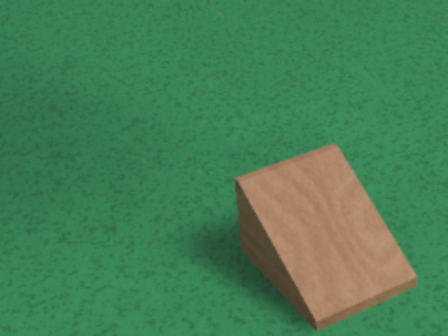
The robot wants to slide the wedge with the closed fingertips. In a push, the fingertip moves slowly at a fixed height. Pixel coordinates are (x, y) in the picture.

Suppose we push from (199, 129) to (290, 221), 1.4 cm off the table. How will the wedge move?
It slides, and turns counterclockwise by about 45° (seen from above).
